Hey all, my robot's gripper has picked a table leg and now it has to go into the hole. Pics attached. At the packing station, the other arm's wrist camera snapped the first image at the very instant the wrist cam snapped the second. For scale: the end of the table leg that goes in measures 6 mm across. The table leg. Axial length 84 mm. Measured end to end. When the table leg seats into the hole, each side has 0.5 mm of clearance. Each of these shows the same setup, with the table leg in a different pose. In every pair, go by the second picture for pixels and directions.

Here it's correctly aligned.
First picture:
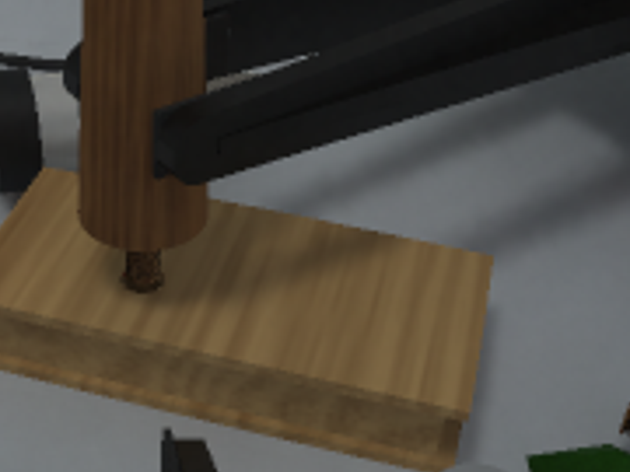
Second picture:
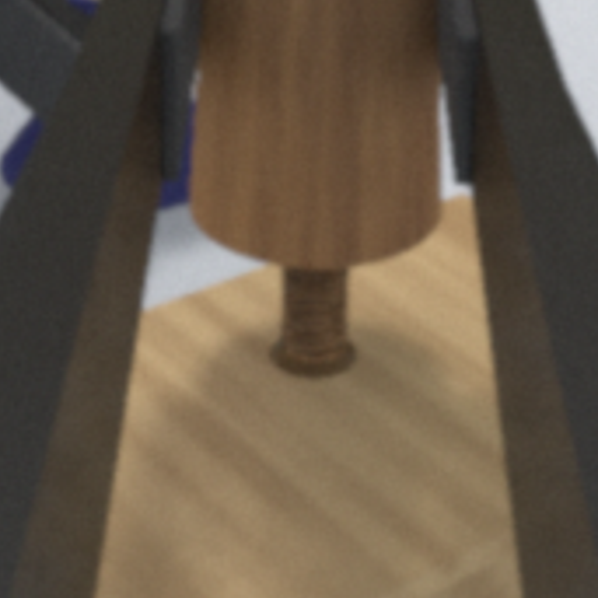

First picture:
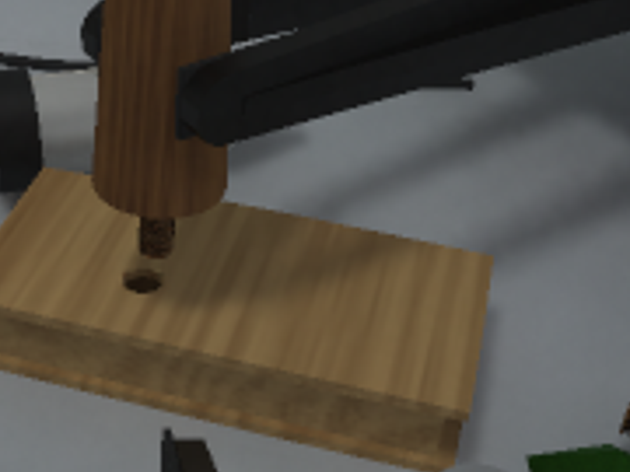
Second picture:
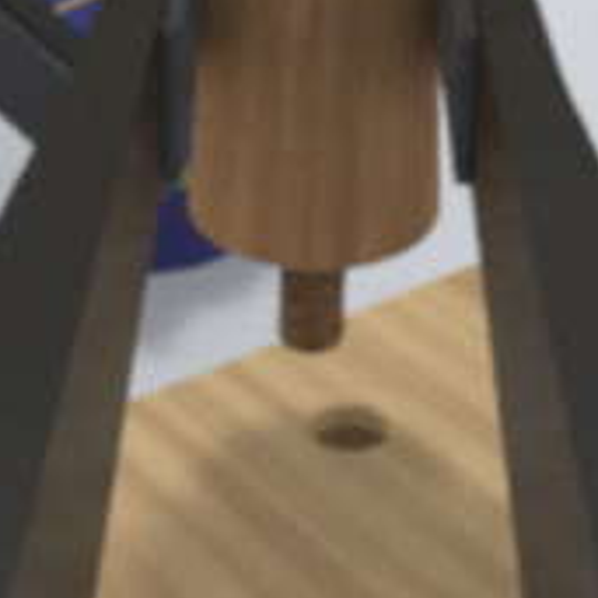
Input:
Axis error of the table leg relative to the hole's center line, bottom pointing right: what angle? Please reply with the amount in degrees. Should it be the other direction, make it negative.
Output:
-0.5
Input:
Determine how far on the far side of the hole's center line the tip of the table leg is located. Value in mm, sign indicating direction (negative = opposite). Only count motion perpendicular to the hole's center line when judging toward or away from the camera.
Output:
0
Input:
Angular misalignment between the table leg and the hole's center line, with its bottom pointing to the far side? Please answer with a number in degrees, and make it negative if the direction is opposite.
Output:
2.7
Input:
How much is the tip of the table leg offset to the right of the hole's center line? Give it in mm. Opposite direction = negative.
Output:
-4
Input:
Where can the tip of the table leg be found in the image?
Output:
(310, 336)

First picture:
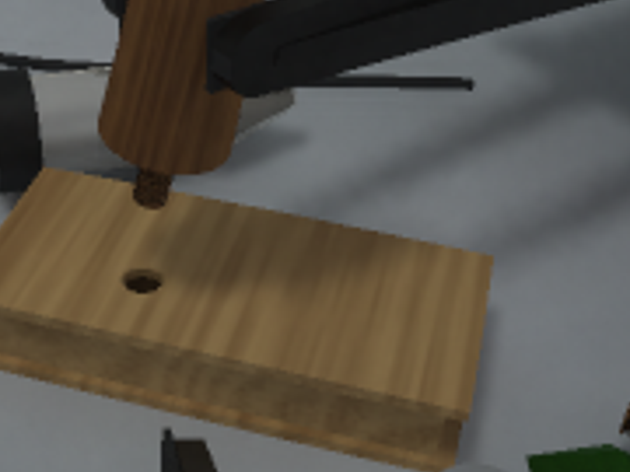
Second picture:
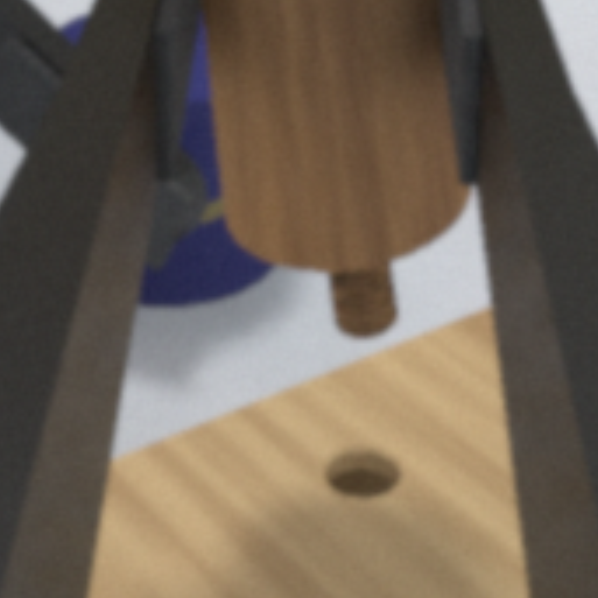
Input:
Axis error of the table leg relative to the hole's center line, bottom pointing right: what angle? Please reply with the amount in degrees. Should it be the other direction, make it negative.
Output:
8.1
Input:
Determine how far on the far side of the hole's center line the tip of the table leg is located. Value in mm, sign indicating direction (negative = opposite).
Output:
-1
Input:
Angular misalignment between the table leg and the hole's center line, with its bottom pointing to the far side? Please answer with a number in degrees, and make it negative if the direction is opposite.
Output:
7.1
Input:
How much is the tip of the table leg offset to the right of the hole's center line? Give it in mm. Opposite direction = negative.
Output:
0
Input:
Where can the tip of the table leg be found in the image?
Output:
(366, 319)

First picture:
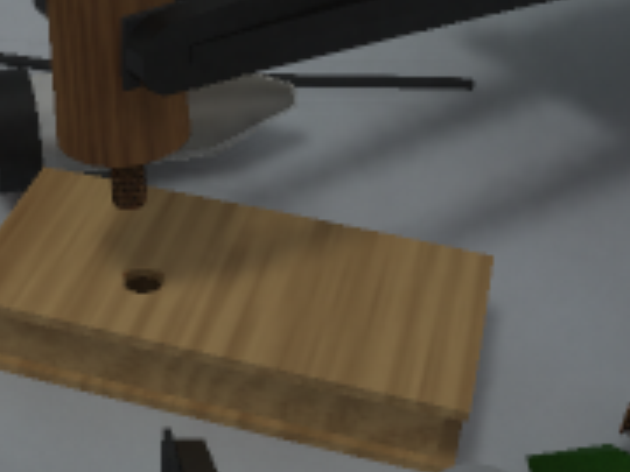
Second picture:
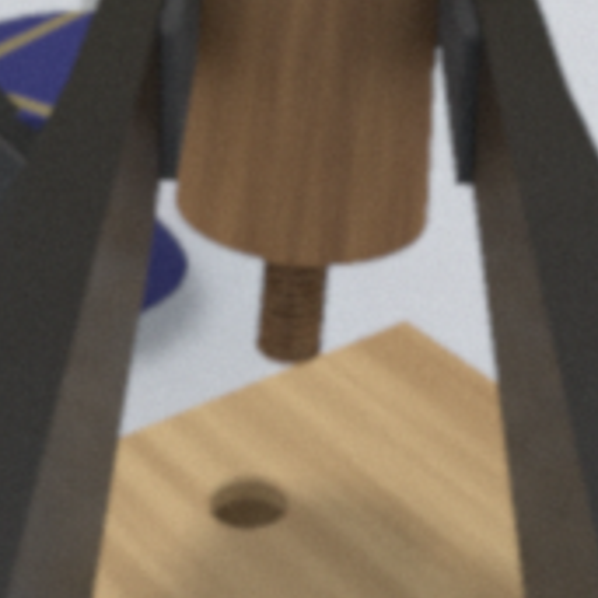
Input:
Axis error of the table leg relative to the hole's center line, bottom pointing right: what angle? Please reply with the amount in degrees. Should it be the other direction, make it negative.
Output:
-4.1
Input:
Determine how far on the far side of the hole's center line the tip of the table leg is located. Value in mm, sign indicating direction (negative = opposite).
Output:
0
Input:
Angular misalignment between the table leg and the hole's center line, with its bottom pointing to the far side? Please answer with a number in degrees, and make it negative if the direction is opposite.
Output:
-2.3
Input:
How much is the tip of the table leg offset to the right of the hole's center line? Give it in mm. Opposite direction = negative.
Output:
3
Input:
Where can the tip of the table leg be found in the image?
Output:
(288, 349)

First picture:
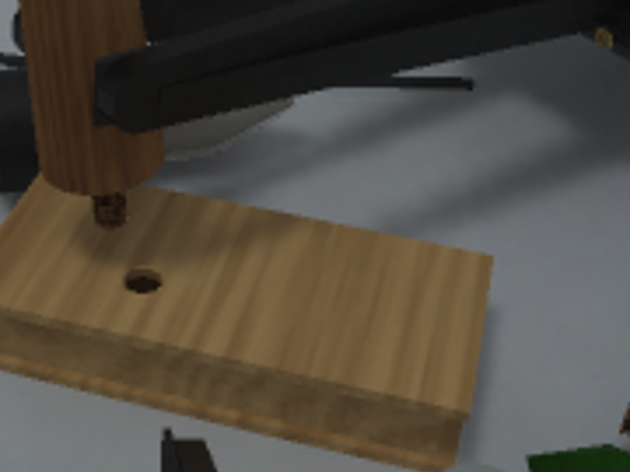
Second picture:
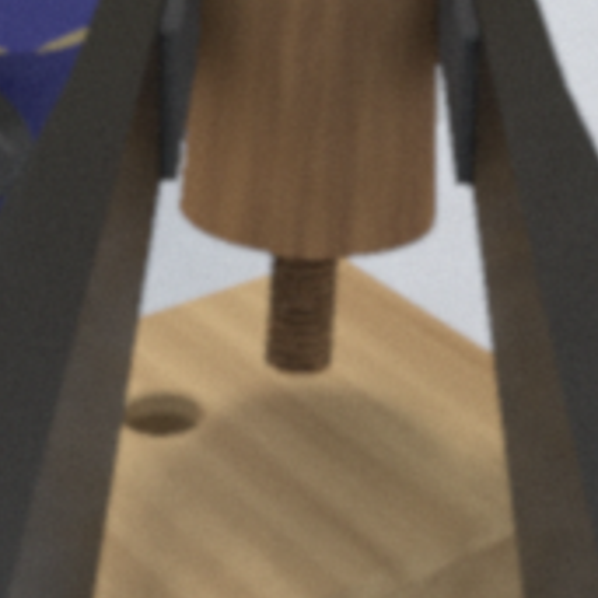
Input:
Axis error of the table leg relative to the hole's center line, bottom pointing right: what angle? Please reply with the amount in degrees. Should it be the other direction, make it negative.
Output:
-2.1
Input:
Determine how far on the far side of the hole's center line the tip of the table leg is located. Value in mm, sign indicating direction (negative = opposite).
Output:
-1
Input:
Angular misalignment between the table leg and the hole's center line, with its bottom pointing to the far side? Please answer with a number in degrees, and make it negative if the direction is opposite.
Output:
-5.7
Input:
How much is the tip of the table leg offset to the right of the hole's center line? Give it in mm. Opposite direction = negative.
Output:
12
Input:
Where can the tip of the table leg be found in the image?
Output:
(297, 362)
